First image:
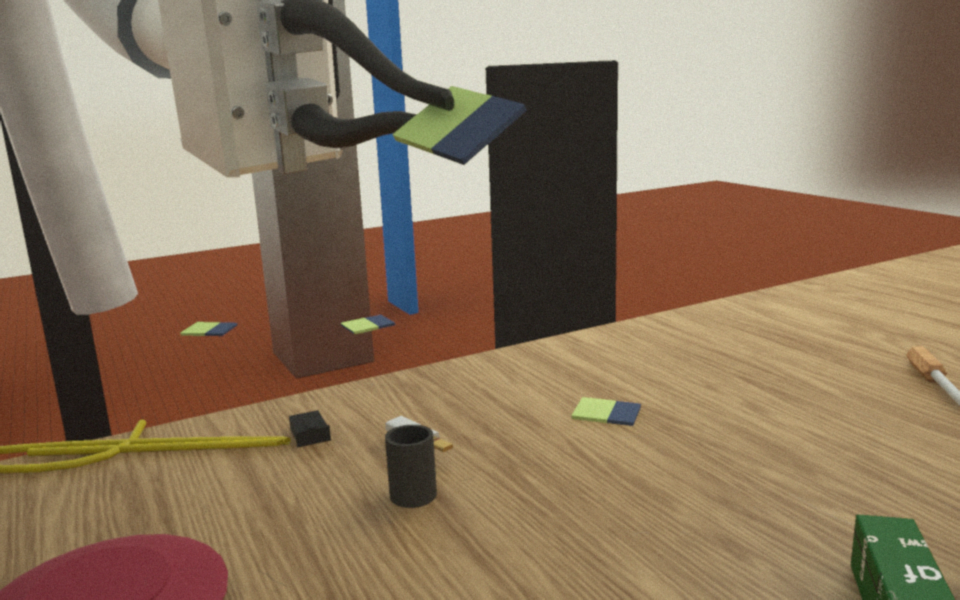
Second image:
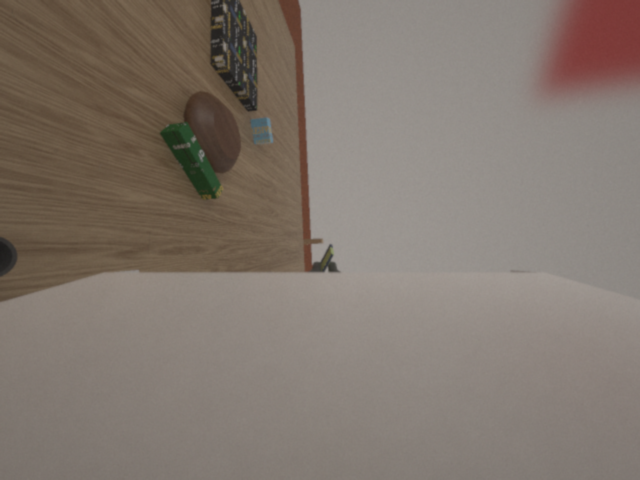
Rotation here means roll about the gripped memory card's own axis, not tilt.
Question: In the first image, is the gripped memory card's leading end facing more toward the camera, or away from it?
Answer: Toward

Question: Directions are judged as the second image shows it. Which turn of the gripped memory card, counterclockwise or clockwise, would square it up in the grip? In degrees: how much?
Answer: Counterclockwise, 27°
